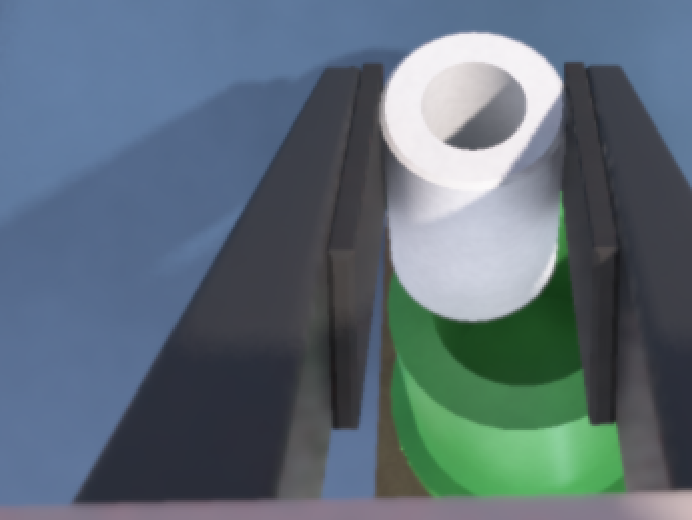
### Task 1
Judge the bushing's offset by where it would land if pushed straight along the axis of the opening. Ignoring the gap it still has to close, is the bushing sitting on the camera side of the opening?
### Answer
No
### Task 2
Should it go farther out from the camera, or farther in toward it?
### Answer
Farther in toward the camera, 4 mm.
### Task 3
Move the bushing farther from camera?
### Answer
No
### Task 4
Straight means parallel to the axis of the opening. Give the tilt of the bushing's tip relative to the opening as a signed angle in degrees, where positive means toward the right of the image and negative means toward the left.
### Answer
-4.8°
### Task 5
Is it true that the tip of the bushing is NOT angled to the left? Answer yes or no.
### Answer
no
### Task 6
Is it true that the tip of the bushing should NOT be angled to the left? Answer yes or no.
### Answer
yes
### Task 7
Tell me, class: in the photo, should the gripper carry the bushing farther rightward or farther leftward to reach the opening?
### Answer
It should carry it farther rightward.
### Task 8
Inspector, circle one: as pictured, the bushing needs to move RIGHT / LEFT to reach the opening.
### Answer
Right
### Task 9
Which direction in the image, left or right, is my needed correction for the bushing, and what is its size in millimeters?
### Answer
Right, 4 mm
